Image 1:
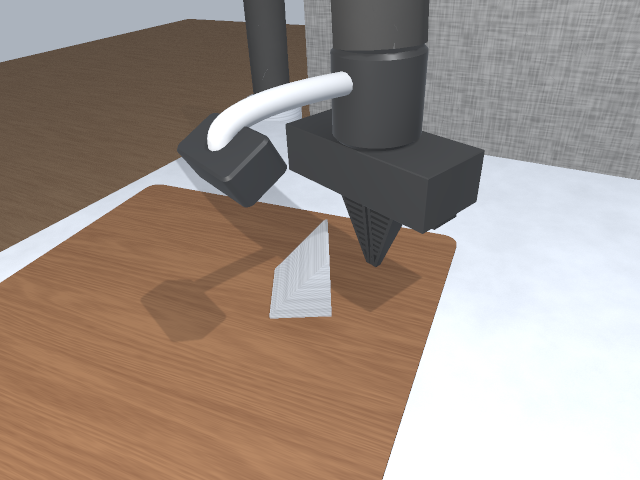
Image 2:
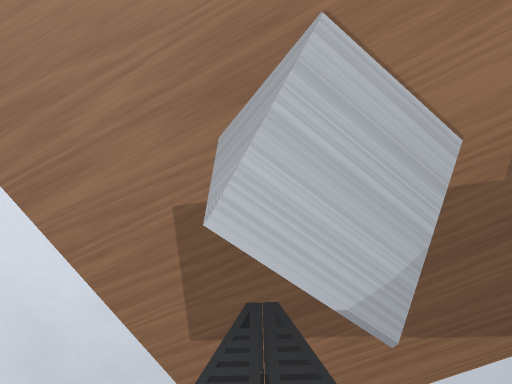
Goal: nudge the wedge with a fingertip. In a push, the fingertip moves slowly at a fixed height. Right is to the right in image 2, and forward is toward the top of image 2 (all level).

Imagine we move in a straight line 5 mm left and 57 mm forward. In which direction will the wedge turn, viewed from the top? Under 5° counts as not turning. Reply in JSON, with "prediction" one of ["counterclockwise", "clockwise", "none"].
{"prediction": "clockwise"}

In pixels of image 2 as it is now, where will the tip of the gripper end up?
(246, 152)
